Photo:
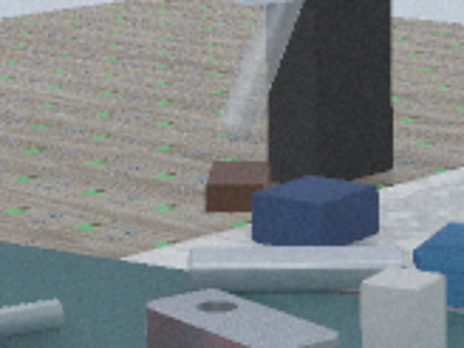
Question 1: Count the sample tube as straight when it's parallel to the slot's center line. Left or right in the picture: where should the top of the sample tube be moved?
Left
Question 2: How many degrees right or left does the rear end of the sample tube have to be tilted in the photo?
21° left.
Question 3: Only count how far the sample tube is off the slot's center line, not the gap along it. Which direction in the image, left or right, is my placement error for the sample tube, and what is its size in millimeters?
Right, 4 mm
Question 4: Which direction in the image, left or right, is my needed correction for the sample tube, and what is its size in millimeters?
Left, 4 mm
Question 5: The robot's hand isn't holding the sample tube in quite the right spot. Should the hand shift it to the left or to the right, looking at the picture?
It should shift it to the left.
